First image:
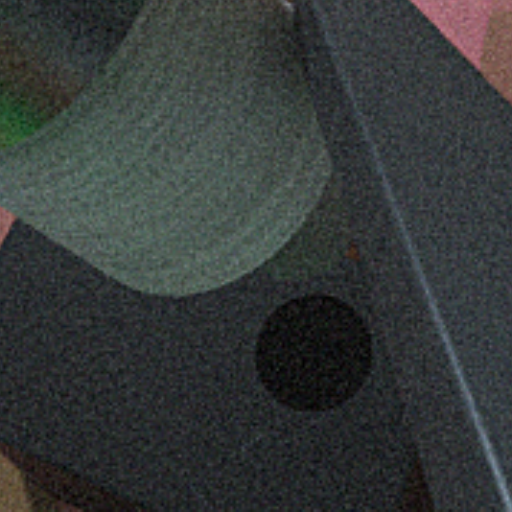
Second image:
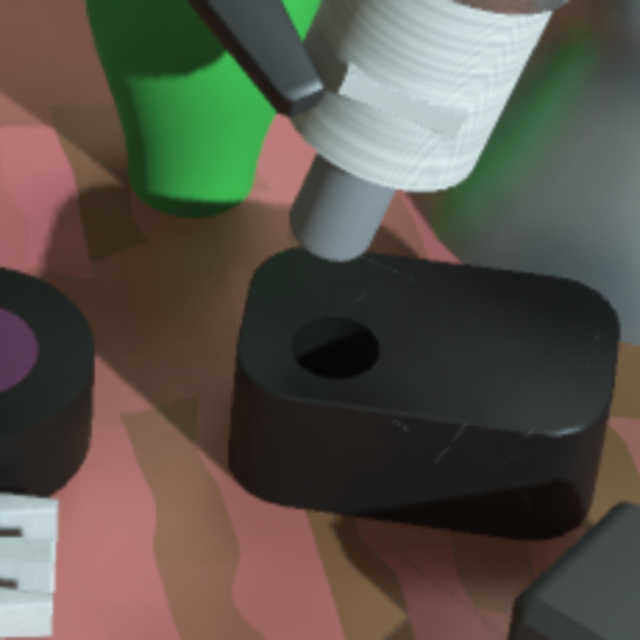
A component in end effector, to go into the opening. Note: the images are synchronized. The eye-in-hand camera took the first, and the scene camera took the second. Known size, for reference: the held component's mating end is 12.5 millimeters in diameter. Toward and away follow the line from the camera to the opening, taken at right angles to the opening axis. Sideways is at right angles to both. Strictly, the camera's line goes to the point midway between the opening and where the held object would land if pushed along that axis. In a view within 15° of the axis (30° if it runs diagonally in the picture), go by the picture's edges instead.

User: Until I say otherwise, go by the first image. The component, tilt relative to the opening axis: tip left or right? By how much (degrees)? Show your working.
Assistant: Tip at [308, 224]
30 mm back along its center line: [146, 96]
If it were straight, that would be at [243, 76]
The difference has a component of 96.8 px left
At about 11.62 px/mm, that's 96.8 / 11.62 = 8.3 mm
Its top leans asin(8.3 / 30) = 16° that way, so its tip points right
So: 16 deg right
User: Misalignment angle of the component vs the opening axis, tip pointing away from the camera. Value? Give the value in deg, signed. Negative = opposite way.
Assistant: -7
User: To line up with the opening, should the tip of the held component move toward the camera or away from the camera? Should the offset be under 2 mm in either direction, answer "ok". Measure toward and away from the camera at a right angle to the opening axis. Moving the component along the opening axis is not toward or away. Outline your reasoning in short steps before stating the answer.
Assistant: The first image: tip at [308, 224], opening at [313, 351]
The second image: tip at [325, 235], opening at [335, 348]
Let g be the gap along the axis, d the offset away from the first image's camera, and s the offset to the right in the first image
s ≈ 5.2 mm
In the first image it looks 10.8 mm out along the axis: 0.38 g + 0.92 d - 0.03 s = 10.8
In the second image it looks 15.9 mm out along the axis: 0.71 g - 0.5 d - 0.49 s = 15.9
Solving: g = 26.6 mm, d = 0.9 mm
So: ok
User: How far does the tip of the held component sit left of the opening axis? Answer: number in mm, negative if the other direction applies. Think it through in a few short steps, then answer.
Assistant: Tip at [308, 224], opening at [313, 351]
Gap along the axis ≈ 26.6 mm
Pushed straight in, it lands at [352, 323]
Its miss has a component of 47.0 px right
Scale that way ≈ 8.99 px/mm
Offset = 47.0 / 8.99 = 5.2 mm
So: -5.2
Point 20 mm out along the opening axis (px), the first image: [277, 281]
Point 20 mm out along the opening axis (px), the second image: [345, 250]
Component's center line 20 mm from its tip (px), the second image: [377, 127]
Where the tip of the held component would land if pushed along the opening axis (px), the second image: [312, 366]
